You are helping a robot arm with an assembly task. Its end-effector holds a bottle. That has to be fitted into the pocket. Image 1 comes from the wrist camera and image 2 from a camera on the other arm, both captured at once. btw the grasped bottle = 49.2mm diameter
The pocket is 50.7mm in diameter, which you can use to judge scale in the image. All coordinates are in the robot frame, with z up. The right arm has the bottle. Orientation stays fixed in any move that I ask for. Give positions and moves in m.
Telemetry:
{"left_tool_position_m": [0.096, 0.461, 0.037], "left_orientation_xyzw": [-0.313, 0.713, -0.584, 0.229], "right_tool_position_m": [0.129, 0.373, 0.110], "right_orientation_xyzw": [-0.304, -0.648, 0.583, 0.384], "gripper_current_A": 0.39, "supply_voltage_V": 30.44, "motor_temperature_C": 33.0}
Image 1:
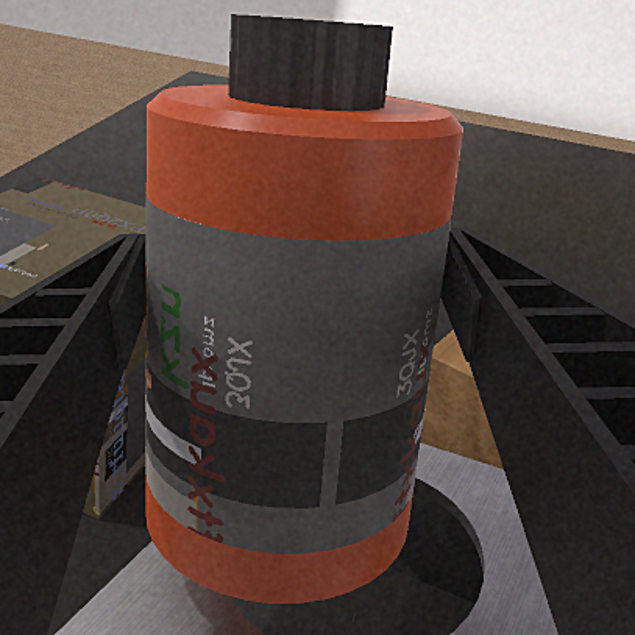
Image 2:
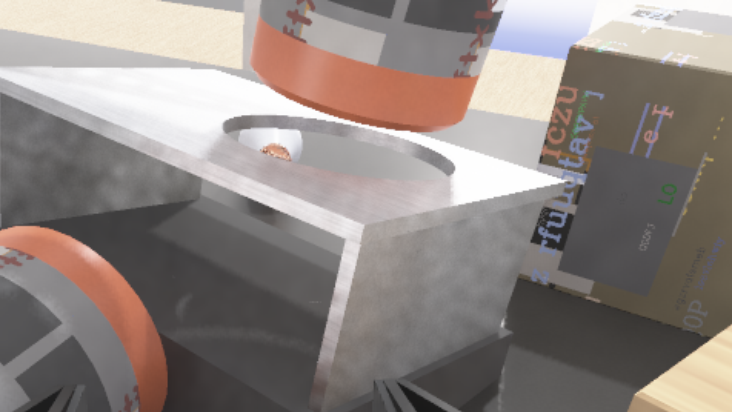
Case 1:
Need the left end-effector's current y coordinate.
0.461

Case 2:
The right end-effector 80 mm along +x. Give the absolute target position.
[0.209, 0.373, 0.110]
